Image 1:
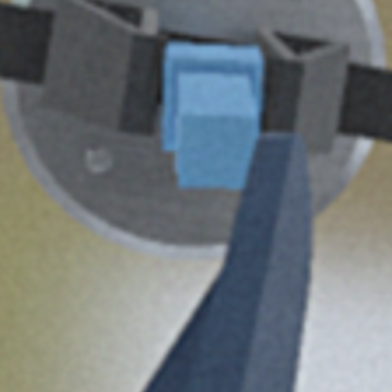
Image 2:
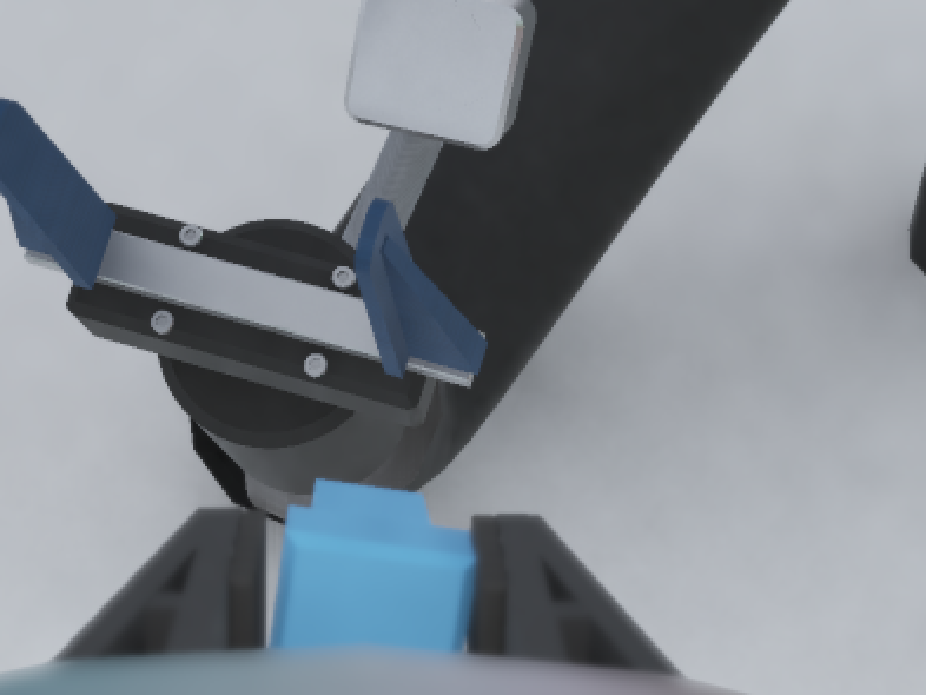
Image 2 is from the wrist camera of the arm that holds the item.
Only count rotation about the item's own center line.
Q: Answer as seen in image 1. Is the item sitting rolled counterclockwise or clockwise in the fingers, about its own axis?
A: Counterclockwise

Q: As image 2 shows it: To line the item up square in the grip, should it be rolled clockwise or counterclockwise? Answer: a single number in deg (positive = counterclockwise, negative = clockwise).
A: 7.2

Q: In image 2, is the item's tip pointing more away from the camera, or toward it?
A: Away

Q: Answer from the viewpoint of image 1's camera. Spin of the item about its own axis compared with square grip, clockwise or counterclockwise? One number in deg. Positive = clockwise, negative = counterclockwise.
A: -7.2

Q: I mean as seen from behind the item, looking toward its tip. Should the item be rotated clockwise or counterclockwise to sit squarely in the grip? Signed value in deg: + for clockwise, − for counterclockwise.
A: -7.2
